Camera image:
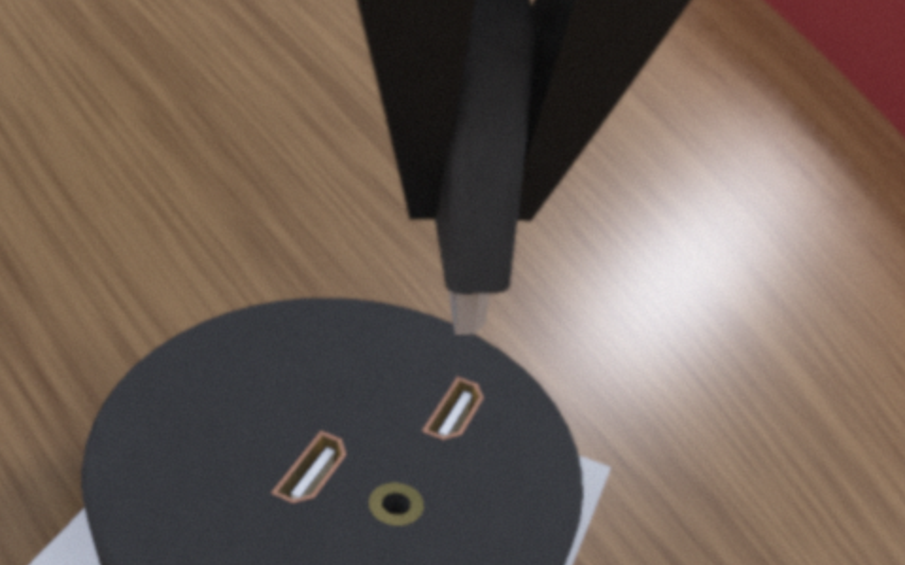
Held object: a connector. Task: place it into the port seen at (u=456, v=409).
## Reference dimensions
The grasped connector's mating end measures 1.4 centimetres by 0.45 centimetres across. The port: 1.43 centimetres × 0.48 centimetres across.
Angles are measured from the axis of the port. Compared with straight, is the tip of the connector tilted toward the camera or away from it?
The tip is tilted 3° away from the camera.
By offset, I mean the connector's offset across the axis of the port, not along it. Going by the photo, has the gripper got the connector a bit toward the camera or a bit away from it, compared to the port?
A bit toward the camera, 10.5 mm.
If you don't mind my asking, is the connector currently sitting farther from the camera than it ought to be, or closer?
closer
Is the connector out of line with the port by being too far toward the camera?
Yes
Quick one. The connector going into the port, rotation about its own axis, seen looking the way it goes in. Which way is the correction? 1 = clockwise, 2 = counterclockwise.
1
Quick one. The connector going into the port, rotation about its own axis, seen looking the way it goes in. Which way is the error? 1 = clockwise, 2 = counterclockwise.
2
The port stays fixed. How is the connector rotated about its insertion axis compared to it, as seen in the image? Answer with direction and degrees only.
counterclockwise 28 degrees
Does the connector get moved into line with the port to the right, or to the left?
right
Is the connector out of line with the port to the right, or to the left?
left
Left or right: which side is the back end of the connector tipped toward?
Left
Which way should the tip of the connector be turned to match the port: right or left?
Left
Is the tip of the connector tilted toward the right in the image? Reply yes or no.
yes
